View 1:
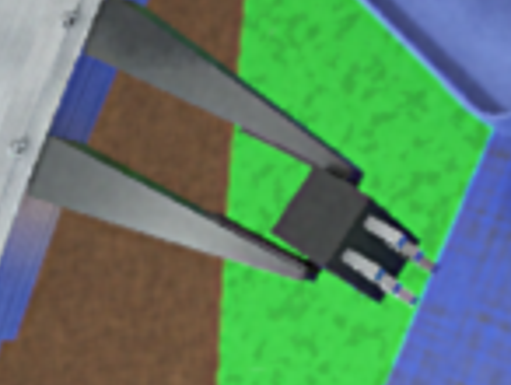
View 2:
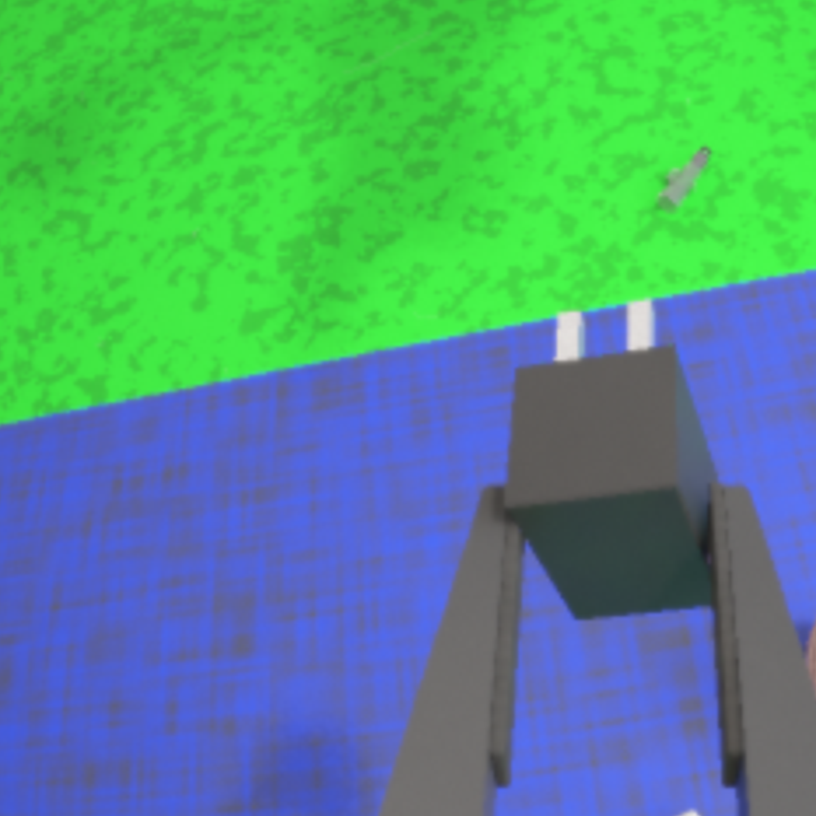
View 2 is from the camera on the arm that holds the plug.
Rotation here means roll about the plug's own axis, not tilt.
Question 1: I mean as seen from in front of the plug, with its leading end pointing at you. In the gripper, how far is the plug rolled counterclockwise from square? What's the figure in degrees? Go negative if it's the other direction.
-14
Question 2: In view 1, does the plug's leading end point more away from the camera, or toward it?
toward
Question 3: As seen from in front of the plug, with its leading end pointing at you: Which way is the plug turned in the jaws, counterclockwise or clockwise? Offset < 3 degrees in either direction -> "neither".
clockwise
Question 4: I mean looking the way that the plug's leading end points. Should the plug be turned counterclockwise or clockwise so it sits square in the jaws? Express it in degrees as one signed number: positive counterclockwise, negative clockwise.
-14
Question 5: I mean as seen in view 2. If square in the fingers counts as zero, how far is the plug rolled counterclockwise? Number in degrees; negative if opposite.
14
